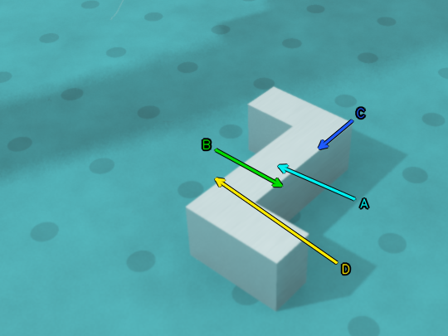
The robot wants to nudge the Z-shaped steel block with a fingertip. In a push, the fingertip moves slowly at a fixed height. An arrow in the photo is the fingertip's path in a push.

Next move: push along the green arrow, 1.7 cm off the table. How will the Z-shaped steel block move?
It slides along with almost no turn.
